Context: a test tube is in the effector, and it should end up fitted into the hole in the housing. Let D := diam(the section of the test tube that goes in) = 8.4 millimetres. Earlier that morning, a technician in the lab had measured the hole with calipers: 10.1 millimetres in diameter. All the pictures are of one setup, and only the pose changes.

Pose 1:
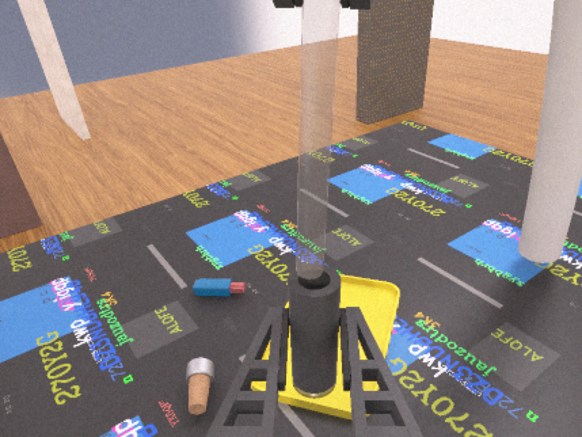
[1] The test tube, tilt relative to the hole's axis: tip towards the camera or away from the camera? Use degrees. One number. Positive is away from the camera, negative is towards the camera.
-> -5
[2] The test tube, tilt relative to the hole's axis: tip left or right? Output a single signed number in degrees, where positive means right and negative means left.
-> -2
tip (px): x=309, y=272
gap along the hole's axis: 3 mm

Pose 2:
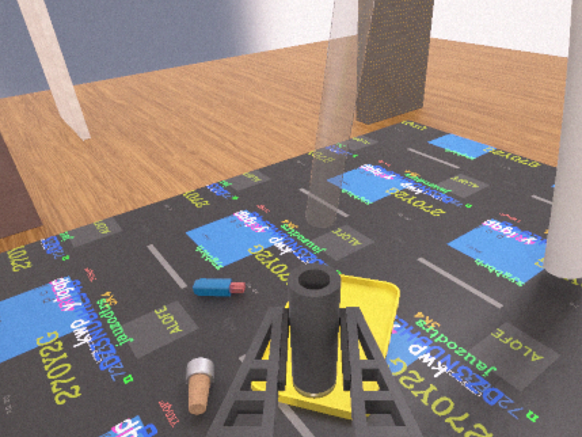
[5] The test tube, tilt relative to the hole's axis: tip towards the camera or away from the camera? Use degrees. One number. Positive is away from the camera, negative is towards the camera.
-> -1
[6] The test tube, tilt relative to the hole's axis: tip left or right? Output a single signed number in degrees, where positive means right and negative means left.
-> -7
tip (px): x=319, y=220
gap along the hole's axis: 21 mm

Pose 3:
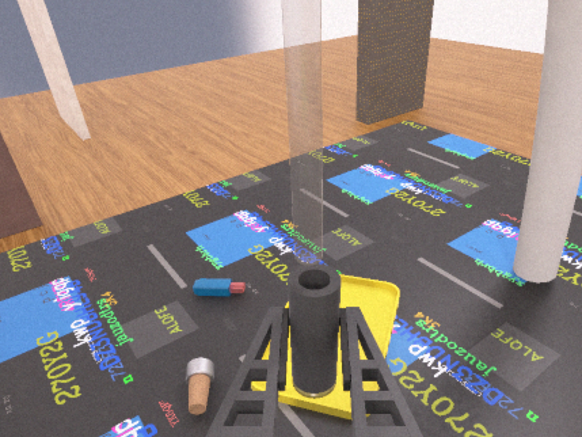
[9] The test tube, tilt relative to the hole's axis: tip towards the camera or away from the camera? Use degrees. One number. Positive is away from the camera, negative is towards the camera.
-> 0
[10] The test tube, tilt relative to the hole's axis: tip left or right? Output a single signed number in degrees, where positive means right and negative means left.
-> 1
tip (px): x=308, y=258
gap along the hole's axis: 8 mm

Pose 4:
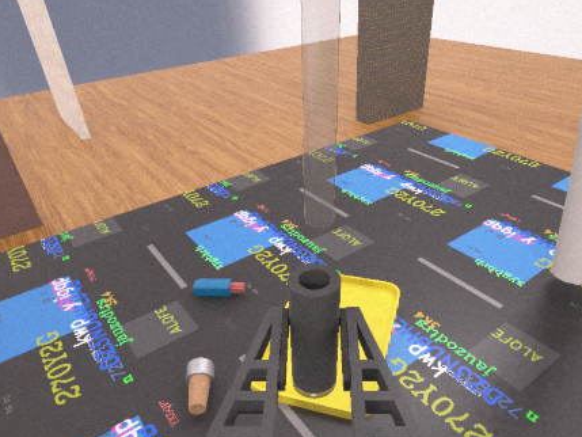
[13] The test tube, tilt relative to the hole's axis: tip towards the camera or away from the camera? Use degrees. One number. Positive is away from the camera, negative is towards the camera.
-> 0
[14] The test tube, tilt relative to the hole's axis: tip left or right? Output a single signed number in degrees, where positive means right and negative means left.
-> 0
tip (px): x=319, y=221
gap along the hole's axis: 21 mm

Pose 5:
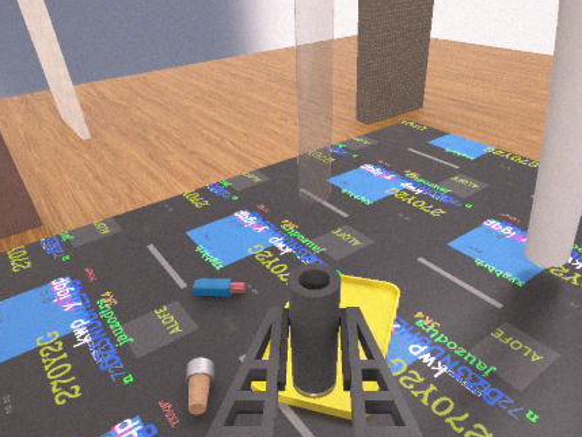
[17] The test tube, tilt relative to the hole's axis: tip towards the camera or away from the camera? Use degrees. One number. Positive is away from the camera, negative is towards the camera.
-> 0
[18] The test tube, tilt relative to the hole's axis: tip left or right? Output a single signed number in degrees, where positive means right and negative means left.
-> 0
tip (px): x=314, y=196
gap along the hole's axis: 29 mm

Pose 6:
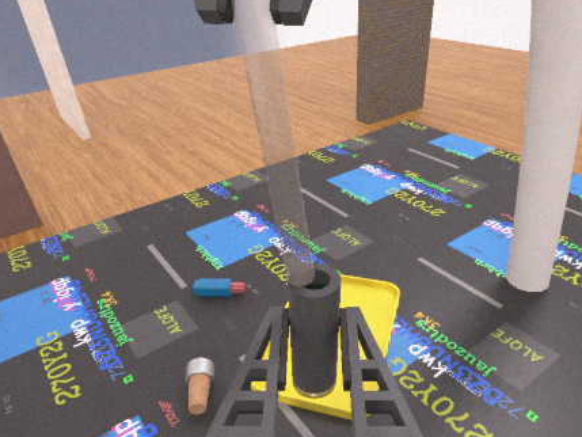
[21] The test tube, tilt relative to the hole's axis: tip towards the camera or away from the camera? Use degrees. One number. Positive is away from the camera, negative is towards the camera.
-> -1
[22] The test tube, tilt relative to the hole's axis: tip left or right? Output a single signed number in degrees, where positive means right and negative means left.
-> 7
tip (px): x=301, y=278
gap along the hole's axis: 1 mm

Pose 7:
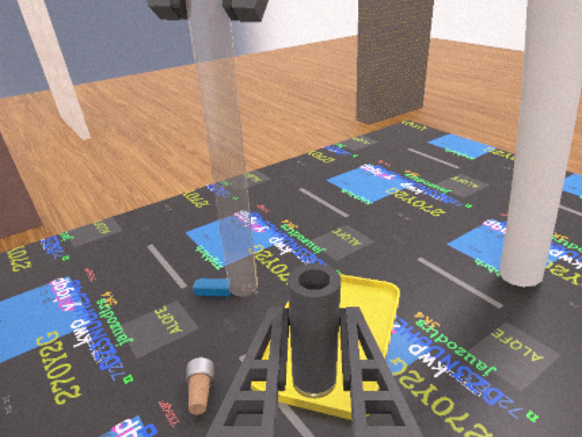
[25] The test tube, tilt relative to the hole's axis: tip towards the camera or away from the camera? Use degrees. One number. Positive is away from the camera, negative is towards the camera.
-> -1
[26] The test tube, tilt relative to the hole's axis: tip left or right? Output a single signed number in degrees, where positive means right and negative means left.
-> 0
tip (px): x=243, y=288
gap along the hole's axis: 2 mm

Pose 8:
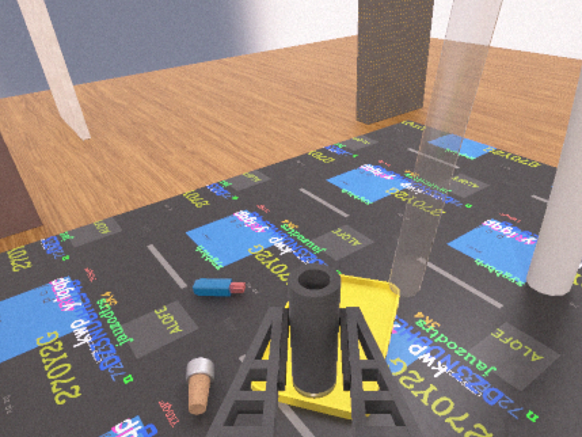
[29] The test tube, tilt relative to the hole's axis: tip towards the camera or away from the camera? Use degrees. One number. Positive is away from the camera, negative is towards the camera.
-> 0
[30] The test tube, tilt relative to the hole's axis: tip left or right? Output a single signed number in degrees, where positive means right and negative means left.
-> -4
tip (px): x=403, y=287
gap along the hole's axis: 9 mm
